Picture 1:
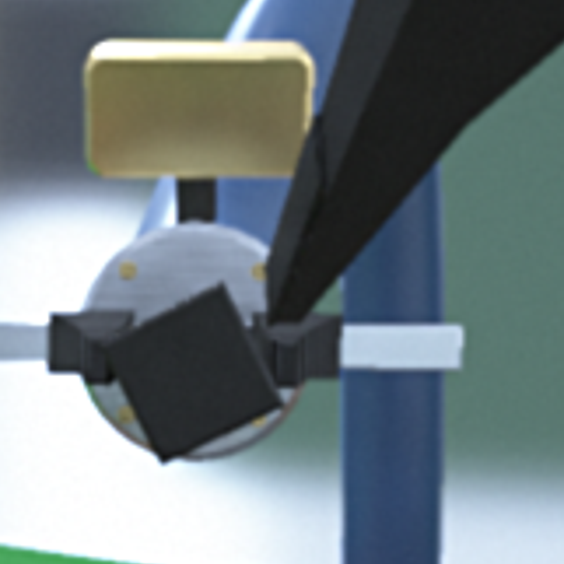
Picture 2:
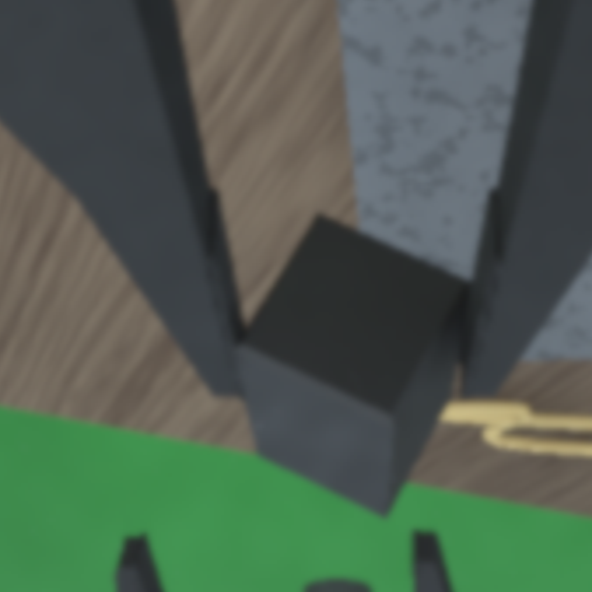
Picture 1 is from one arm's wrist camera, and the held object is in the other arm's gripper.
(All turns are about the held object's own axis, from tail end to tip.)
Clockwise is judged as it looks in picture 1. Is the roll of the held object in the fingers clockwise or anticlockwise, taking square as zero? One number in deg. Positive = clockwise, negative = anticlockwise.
-27.6
